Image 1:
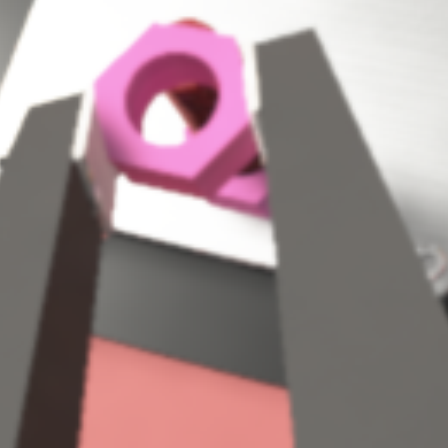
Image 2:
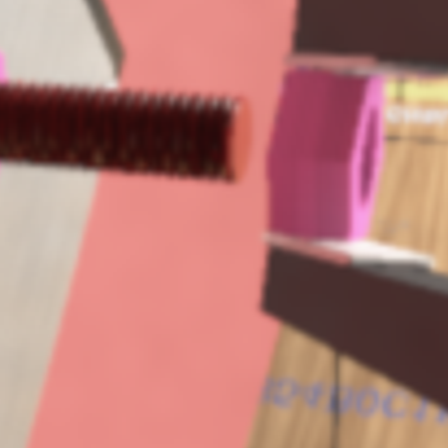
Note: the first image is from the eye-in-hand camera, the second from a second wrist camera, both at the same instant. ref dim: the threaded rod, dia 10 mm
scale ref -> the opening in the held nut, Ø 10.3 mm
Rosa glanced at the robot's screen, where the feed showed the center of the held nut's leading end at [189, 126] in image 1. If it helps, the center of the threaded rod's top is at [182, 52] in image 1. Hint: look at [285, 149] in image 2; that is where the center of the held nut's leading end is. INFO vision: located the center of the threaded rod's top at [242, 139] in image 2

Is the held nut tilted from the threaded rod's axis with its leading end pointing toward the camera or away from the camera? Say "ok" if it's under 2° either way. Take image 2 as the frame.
ok
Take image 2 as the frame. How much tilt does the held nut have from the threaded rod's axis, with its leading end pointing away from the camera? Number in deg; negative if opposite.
1
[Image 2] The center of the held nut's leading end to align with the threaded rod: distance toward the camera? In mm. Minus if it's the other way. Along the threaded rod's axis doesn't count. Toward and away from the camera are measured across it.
-13.0
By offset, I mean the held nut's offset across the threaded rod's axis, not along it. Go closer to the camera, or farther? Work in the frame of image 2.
Farther.
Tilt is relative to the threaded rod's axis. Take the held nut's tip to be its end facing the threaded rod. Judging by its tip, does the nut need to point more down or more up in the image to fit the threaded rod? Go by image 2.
down
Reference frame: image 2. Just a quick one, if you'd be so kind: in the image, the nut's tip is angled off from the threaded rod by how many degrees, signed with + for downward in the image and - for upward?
-2°
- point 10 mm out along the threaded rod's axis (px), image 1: [159, 15]
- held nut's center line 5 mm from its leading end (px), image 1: [179, 109]
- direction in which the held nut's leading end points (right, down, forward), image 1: [0.18, 0.38, 0.91]
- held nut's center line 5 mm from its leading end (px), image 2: [334, 154]
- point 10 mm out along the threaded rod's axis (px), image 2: [332, 146]
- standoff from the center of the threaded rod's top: 7.5 mm
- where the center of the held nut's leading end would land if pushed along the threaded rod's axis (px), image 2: [213, 144]
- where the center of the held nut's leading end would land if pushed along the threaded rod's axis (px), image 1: [207, 150]
